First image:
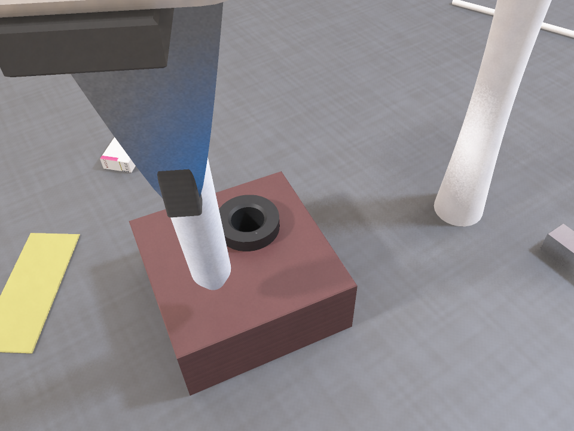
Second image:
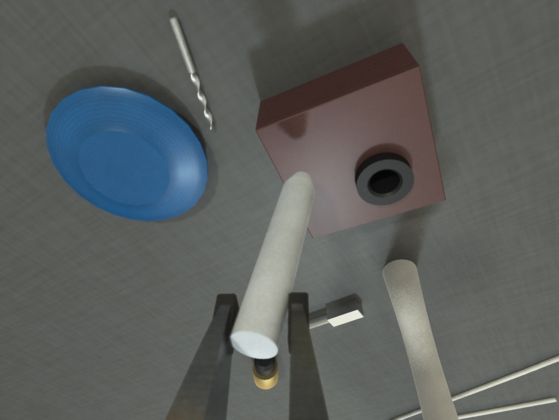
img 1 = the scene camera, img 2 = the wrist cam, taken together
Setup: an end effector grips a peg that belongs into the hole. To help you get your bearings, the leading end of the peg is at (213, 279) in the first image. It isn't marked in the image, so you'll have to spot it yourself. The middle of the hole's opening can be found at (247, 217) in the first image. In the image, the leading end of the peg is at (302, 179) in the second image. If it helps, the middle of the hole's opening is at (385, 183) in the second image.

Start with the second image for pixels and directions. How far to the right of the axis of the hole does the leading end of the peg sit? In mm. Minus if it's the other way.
-35.4
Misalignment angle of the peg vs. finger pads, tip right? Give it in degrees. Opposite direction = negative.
11
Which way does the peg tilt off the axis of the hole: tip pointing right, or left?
Right
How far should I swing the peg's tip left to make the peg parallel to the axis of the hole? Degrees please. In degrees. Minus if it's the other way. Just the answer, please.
10
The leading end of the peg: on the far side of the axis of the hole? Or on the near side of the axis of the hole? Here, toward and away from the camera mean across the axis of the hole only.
Near side
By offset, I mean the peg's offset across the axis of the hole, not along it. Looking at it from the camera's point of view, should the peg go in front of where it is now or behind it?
behind
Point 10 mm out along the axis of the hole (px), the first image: (245, 200)
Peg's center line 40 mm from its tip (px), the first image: (197, 220)
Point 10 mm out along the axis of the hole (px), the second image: (389, 196)
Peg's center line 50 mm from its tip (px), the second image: (276, 267)
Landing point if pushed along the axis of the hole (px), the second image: (301, 164)
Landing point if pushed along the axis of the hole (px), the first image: (217, 297)
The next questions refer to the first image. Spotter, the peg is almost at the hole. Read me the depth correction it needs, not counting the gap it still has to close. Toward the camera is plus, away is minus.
-36.9 mm
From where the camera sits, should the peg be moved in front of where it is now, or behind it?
behind
